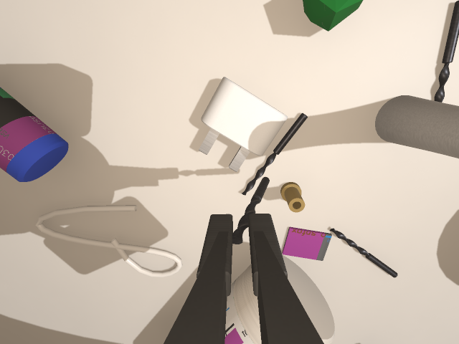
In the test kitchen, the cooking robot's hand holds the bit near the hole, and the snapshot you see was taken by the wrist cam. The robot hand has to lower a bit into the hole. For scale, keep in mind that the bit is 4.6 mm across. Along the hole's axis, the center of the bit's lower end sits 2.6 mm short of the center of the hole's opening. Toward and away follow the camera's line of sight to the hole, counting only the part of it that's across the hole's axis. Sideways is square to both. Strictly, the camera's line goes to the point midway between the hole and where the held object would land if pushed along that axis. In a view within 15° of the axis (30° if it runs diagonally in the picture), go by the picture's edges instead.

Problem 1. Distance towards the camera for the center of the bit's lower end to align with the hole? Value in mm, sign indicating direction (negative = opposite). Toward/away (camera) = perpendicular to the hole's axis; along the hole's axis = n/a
-24
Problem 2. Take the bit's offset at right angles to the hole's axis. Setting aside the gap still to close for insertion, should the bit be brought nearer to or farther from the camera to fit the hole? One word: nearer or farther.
farther
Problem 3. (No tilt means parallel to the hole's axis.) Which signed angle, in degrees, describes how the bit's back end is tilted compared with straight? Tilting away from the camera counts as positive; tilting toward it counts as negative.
-8°
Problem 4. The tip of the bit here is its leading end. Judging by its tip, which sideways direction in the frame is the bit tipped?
Right
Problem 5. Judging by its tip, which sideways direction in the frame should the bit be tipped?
Left
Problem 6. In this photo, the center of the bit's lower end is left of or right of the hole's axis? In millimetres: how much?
12 mm left
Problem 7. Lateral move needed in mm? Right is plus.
12 mm
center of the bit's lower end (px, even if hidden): [265, 180]
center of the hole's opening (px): [296, 205]
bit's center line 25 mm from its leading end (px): [258, 196]
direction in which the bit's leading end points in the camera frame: [0.29, -0.28, 0.91]
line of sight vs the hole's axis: 30 degrees
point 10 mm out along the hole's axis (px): [300, 213]
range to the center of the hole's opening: 15.7 cm
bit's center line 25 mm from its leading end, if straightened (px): [270, 199]
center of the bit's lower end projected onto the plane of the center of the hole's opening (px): [265, 178]
